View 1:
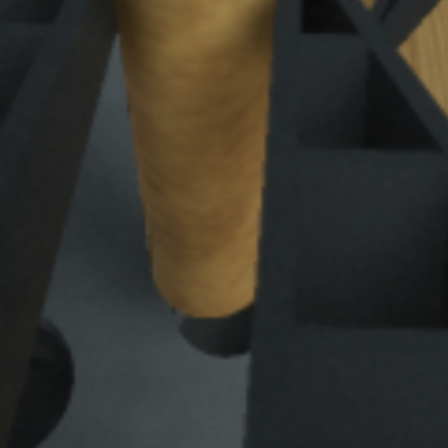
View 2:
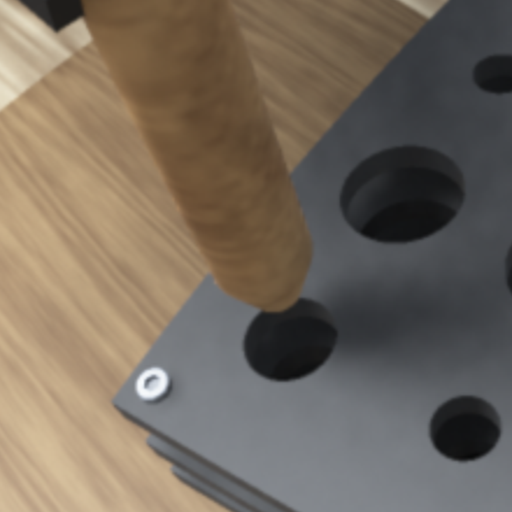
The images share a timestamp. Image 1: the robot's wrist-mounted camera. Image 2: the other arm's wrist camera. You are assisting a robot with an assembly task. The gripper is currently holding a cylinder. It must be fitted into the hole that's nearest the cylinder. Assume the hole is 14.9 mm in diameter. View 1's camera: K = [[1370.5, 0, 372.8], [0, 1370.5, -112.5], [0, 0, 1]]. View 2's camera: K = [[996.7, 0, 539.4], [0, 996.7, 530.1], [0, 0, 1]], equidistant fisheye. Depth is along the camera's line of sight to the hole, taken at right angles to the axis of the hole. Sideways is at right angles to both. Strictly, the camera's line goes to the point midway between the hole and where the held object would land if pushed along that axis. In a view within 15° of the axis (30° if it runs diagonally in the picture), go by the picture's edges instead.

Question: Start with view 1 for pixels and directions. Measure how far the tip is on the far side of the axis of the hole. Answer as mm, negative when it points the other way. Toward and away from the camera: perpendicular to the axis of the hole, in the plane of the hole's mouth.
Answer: -1.7

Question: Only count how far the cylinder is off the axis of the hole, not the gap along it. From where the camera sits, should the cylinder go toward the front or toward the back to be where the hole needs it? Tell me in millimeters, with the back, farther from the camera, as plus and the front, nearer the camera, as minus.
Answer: +1.7 mm
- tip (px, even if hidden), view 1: (212, 287)
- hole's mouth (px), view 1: (227, 302)
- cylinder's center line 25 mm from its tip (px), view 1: (208, 202)
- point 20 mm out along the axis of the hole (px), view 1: (225, 241)
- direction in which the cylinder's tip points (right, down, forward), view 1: [-0.07, 0.62, 0.78]
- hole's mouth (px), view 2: (289, 338)
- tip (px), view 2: (276, 290)
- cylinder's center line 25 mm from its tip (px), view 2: (231, 184)
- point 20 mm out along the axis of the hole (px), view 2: (256, 265)
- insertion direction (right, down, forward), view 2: [0.01, 0.33, 0.94]
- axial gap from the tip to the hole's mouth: 9.8 mm
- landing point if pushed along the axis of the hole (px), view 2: (292, 324)
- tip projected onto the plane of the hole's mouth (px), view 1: (214, 316)
